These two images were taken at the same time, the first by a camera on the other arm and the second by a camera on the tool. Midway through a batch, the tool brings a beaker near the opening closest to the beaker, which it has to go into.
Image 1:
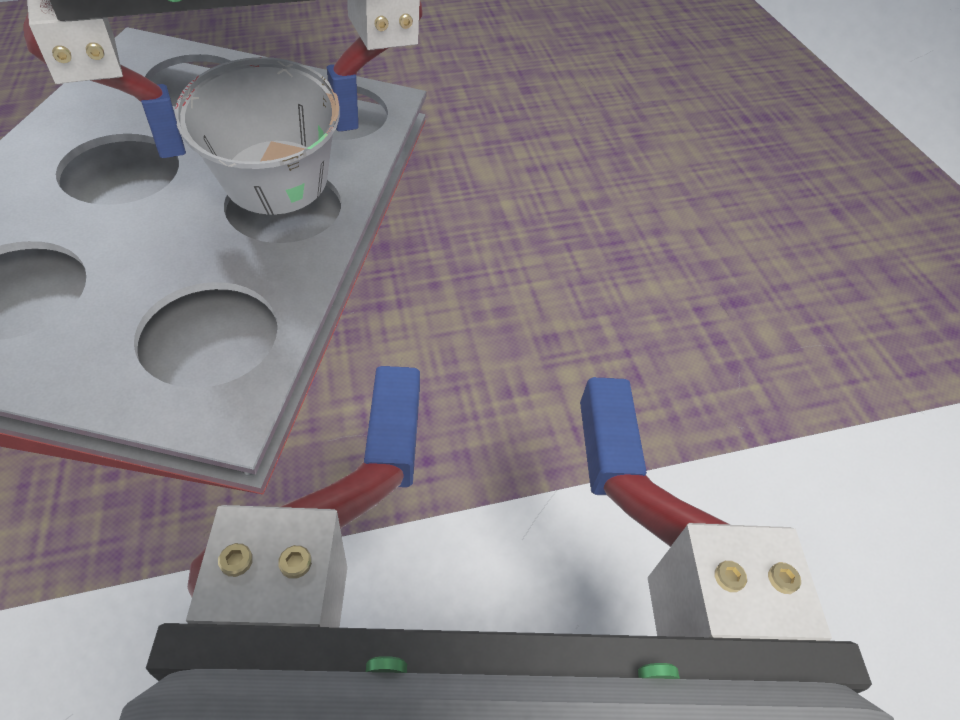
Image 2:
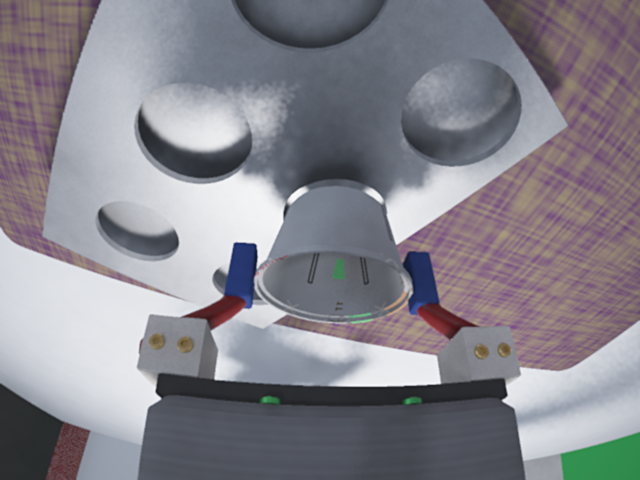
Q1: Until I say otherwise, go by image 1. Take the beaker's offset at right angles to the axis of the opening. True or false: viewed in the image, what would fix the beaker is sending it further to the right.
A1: True
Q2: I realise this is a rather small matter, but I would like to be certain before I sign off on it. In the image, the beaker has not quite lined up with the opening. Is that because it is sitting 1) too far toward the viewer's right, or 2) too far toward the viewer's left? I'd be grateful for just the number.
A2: 2
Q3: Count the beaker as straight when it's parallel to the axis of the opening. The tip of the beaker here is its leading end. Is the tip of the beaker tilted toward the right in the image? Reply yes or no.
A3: yes
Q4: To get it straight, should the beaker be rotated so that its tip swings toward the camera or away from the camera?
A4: Toward the camera
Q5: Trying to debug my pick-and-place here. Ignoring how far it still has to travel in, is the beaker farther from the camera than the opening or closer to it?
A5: Farther
